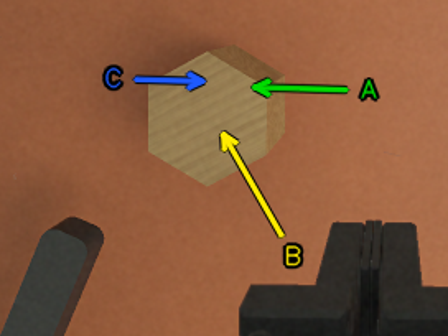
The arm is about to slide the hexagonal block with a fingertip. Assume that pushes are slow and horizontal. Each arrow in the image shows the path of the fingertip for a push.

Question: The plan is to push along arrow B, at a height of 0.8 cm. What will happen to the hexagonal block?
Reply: It slides, and turns clockwise by about 30° (seen from above).
